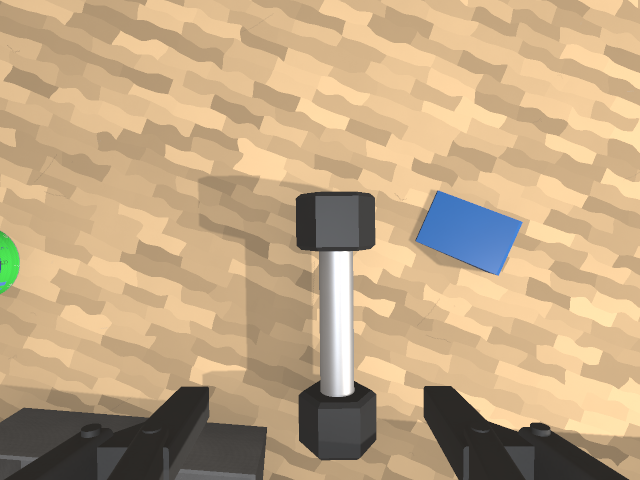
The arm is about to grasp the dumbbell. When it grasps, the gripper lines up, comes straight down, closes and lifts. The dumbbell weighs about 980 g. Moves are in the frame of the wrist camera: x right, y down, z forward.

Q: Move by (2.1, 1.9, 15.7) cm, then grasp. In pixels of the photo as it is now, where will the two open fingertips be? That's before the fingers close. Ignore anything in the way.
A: (297, 346) and (401, 346)

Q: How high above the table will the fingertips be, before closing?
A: 3.3 cm

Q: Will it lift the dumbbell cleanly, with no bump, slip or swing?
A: No.

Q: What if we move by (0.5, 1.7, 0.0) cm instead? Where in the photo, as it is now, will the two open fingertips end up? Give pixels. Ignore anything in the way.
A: (224, 453) and (439, 453)

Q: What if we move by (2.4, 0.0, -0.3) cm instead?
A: (280, 405) and (499, 405)
